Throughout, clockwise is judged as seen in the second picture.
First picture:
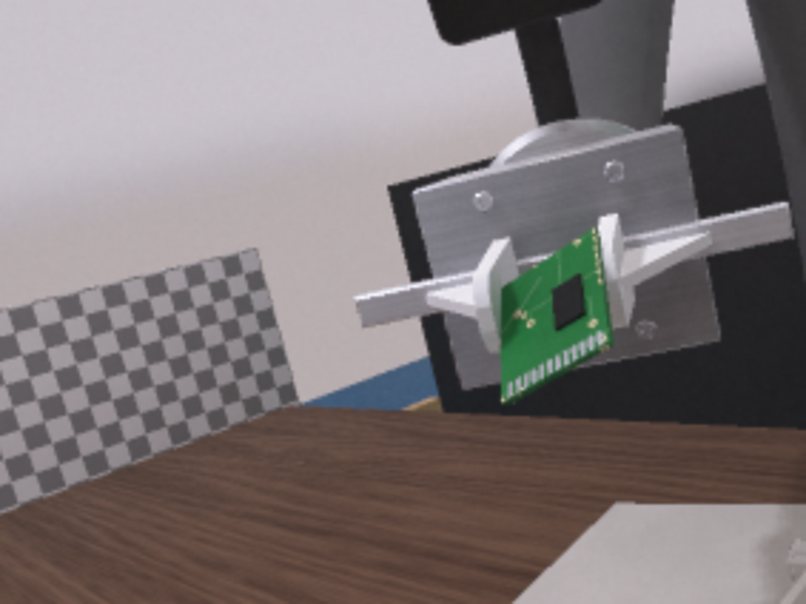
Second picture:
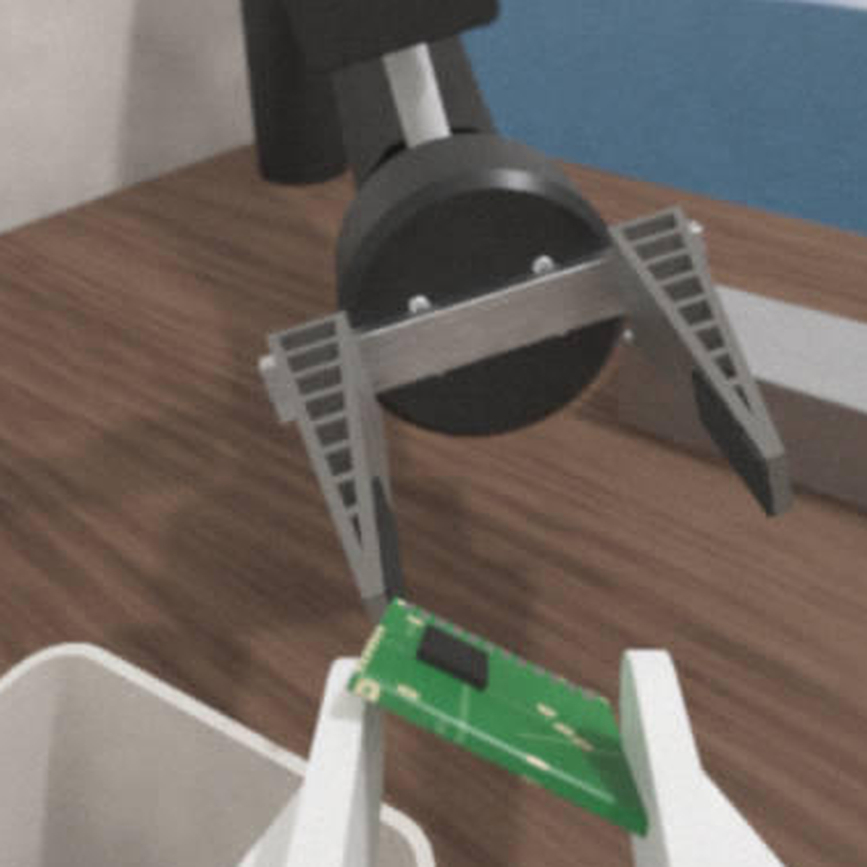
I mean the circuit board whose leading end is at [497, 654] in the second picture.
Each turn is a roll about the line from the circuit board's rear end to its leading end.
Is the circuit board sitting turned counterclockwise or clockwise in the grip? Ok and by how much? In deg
clockwise, 26°
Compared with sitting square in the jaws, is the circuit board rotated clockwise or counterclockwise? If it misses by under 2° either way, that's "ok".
clockwise
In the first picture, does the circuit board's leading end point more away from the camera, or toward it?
toward
